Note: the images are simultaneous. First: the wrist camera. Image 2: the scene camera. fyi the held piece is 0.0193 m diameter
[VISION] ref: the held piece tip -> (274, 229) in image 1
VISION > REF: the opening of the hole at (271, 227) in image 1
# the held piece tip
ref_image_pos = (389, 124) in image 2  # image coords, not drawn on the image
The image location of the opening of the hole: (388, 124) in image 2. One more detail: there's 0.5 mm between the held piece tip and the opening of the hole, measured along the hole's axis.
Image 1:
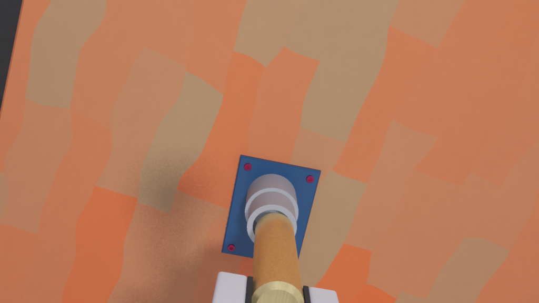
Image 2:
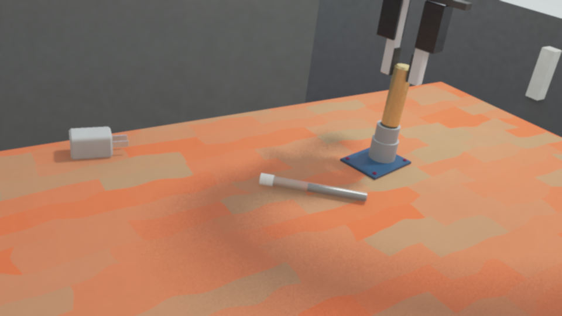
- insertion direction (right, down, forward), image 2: [-0.11, 0.88, 0.47]
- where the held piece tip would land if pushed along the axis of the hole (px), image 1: (274, 228)
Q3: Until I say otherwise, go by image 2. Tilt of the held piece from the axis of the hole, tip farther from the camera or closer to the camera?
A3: closer
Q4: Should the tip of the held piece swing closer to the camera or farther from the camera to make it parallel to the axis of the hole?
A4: farther
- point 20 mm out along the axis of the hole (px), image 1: (272, 247)
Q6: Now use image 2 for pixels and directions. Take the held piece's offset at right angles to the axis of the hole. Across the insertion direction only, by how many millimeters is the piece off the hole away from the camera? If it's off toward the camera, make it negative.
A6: -1 mm
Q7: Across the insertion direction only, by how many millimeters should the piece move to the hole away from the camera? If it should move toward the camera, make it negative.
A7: +1 mm
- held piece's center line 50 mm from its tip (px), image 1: (276, 284)
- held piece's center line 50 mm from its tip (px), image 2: (400, 80)
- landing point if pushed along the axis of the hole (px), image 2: (389, 125)
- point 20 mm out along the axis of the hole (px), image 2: (392, 107)
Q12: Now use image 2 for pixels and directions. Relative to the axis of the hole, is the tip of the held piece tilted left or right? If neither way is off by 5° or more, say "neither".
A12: neither
